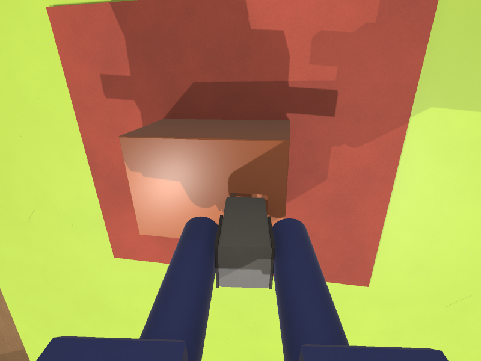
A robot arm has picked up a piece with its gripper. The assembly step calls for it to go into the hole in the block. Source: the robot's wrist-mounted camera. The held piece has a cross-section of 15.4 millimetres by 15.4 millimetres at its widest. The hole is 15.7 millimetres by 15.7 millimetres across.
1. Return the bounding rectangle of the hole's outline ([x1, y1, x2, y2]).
[229, 192, 267, 227]

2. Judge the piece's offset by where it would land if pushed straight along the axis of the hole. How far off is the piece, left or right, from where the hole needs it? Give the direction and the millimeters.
0.9 mm left

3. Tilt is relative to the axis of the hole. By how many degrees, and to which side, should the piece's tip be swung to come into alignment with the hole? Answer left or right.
8.2 degrees, right

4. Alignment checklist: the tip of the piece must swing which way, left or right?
right

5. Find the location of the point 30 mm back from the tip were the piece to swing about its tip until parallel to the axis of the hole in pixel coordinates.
(229, 265)

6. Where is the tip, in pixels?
(245, 214)

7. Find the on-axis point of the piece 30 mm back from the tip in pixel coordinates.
(244, 266)

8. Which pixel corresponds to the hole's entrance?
(248, 210)

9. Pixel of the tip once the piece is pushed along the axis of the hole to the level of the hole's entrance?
(246, 209)
